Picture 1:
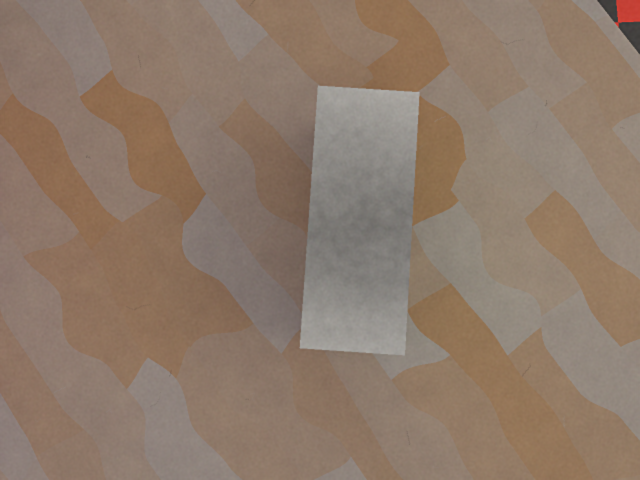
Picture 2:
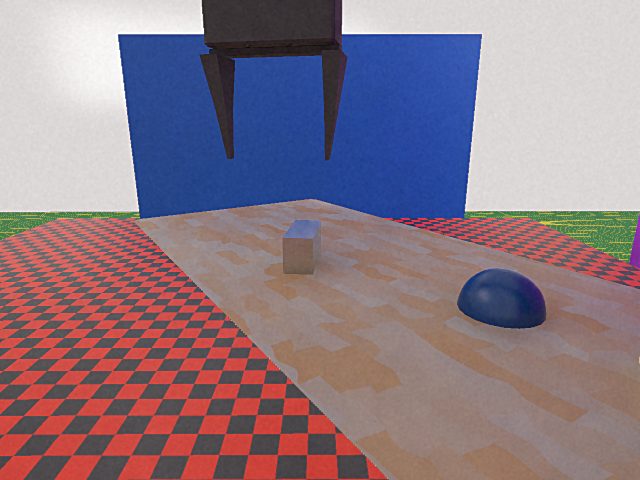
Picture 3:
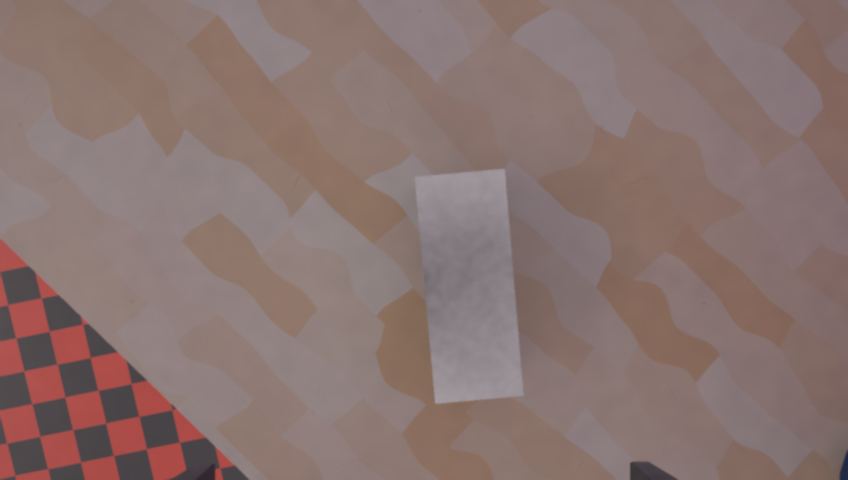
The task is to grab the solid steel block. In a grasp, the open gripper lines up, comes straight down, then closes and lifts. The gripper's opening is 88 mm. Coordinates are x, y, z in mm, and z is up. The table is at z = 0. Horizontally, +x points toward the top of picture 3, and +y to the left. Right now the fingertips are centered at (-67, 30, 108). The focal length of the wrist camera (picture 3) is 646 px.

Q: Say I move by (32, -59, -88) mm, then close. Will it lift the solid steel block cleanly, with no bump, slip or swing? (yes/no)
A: no

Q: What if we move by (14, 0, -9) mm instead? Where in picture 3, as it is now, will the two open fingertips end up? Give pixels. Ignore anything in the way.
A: (227, 401) and (617, 399)

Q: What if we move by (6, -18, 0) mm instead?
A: (299, 452) and (714, 450)

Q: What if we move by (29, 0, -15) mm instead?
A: (234, 330) and (611, 329)

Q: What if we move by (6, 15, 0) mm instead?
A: (142, 450) and (557, 448)
